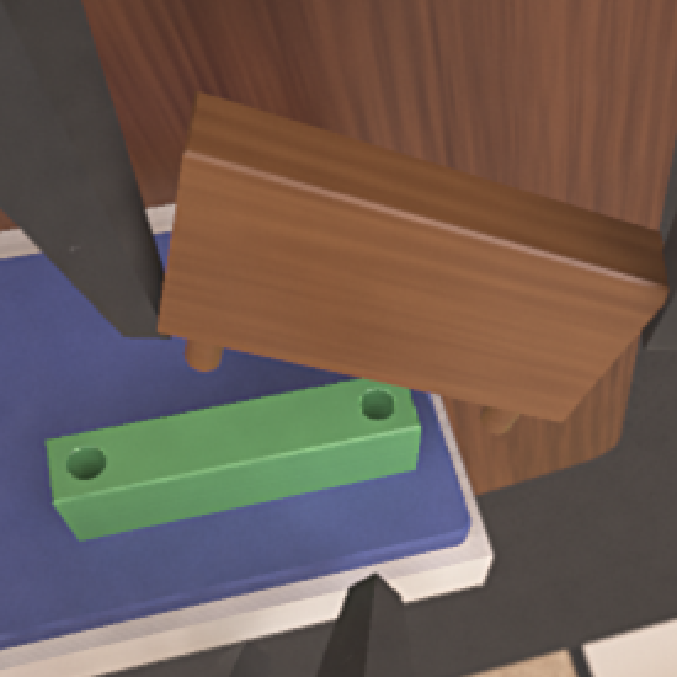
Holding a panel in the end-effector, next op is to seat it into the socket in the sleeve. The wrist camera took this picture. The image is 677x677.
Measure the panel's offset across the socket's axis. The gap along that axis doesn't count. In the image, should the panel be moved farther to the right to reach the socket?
No

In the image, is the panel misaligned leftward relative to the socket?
No

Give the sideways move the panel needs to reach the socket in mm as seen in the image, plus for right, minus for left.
-18.5 mm

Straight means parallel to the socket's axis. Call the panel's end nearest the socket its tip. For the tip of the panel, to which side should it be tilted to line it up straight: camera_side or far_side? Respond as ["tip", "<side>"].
["tip", "far_side"]

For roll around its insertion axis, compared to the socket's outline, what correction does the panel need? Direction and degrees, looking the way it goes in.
Counterclockwise 16°

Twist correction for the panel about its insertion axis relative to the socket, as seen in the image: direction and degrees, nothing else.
counterclockwise 16°

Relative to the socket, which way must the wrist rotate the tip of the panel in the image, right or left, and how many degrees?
Right, 17 degrees
